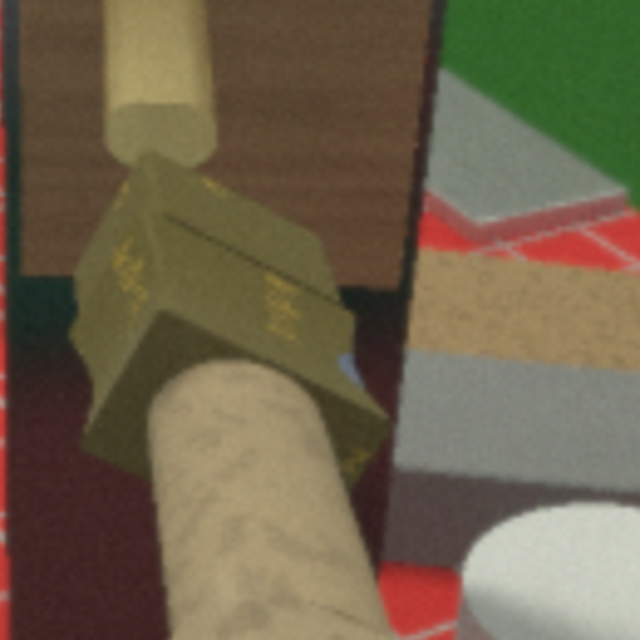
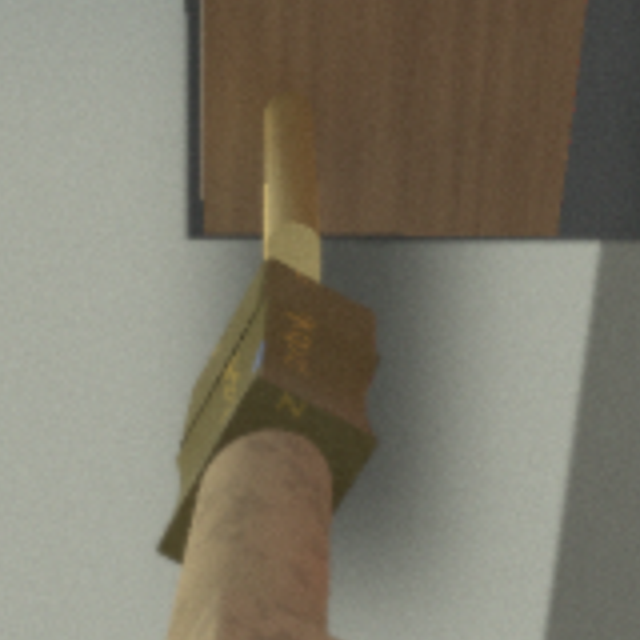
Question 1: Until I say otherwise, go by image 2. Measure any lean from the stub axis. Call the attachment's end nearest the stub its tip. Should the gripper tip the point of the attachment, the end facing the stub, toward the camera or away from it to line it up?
Toward the camera
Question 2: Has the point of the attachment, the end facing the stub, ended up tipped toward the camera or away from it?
Away from it
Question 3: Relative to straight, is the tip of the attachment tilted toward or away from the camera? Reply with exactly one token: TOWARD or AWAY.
AWAY
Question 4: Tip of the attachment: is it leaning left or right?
Right.
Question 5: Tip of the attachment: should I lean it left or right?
Left.
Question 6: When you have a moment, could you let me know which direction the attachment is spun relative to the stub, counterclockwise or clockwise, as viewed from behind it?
Clockwise
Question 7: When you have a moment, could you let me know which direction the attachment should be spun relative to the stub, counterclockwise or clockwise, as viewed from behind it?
Counterclockwise
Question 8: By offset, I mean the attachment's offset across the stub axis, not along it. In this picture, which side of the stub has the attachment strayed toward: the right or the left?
It has strayed toward the left.
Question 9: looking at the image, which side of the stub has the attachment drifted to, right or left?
left
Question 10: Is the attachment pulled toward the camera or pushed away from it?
pulled
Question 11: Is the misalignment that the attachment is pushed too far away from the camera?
No
